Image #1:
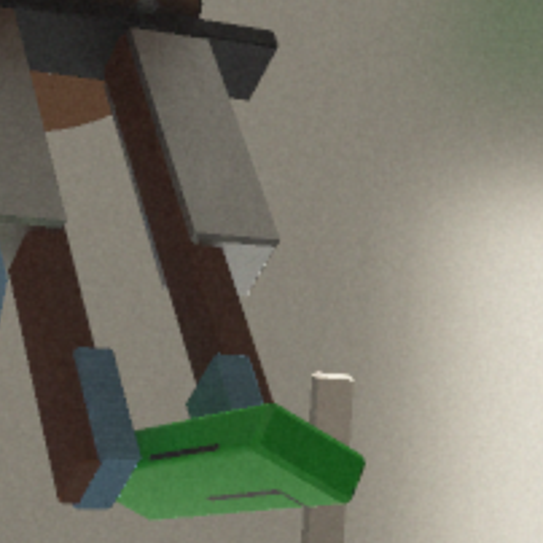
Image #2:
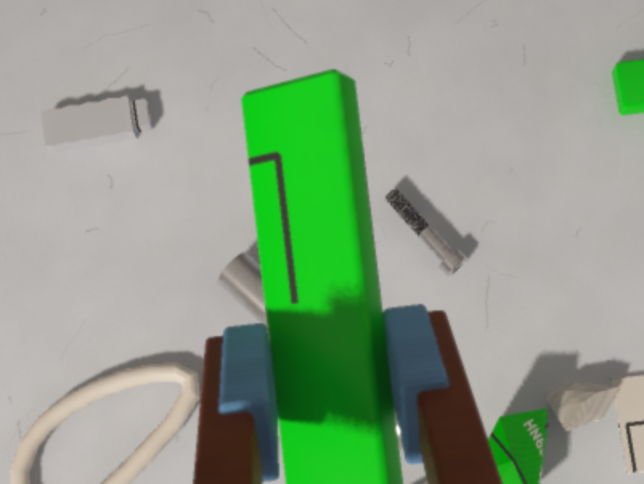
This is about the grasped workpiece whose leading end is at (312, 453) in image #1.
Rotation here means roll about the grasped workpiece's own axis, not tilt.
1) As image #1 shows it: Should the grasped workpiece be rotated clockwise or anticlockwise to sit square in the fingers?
anticlockwise
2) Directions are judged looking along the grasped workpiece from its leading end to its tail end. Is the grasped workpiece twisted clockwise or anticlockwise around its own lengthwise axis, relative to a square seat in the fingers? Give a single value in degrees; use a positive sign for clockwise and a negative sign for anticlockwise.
26
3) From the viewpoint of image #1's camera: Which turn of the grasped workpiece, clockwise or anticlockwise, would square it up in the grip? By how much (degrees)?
anticlockwise, 26°
